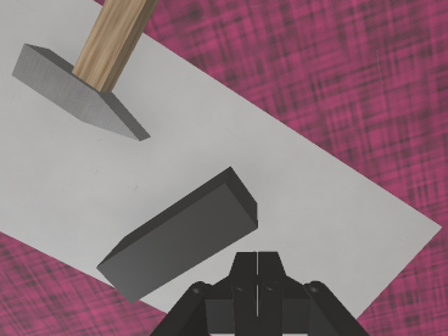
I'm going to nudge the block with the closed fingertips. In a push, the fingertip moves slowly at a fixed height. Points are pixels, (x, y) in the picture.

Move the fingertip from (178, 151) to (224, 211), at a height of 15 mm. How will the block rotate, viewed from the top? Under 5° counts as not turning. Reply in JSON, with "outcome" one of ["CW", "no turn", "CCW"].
{"outcome": "CW"}
